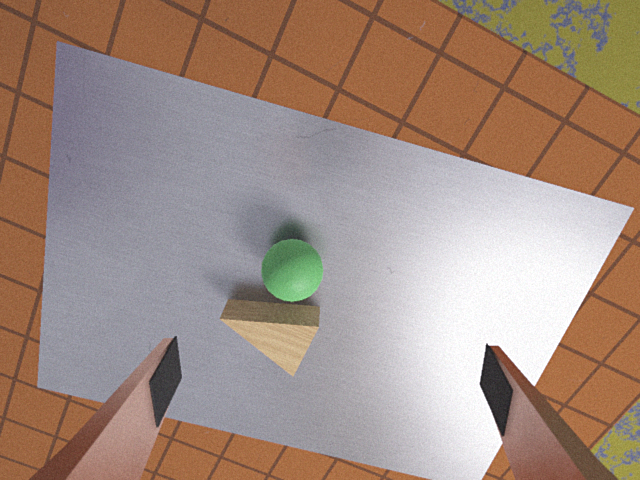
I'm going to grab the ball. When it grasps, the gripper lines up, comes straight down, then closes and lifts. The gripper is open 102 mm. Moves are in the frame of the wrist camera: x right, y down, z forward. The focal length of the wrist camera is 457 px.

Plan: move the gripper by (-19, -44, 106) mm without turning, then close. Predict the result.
A finger catches its edge, and pushes it aside.

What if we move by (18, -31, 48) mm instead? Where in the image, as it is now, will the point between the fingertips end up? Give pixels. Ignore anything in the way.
(367, 261)

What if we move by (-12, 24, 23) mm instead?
(297, 406)

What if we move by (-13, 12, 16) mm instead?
(294, 382)

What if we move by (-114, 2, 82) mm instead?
(104, 321)
